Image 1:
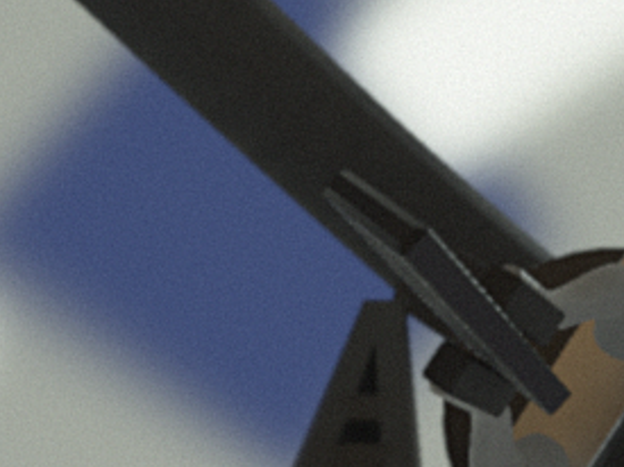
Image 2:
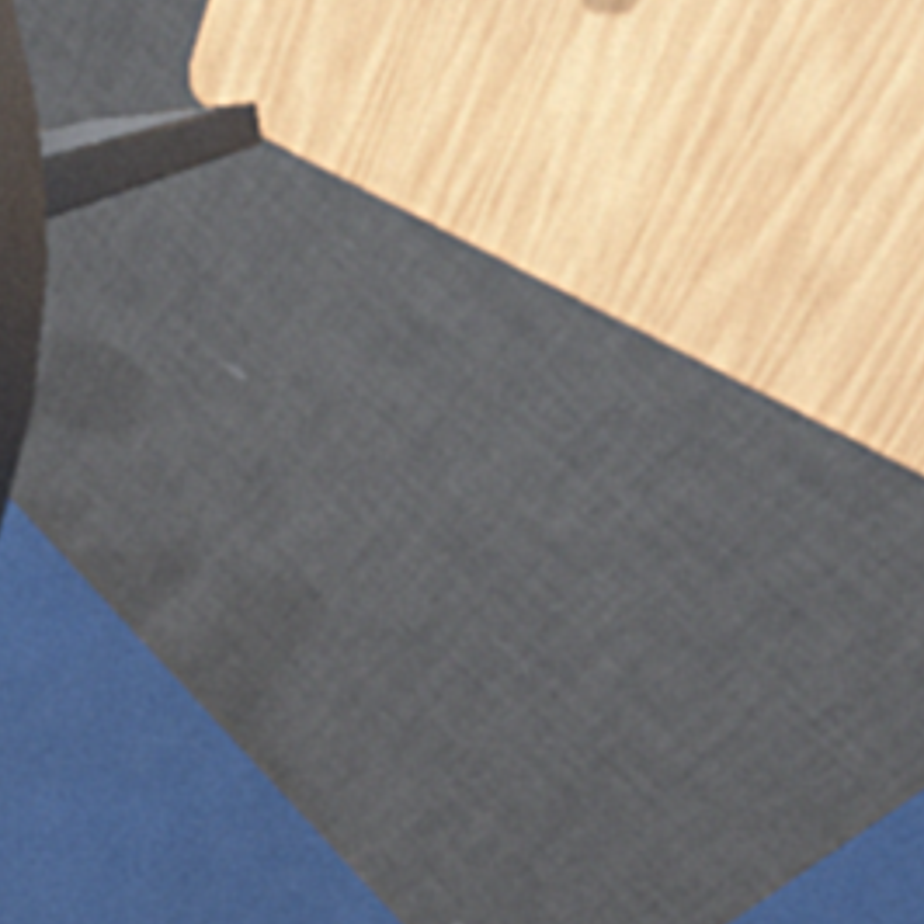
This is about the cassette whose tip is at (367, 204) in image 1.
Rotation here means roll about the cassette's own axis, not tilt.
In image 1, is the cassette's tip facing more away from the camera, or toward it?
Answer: Toward
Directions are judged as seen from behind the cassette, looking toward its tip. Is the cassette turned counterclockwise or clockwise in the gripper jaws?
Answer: Counterclockwise
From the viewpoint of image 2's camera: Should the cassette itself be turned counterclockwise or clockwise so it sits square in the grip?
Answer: Clockwise
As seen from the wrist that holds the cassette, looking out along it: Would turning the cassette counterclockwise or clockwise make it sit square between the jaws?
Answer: Clockwise
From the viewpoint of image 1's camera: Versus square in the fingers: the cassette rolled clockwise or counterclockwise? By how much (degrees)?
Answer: Clockwise, 5 degrees
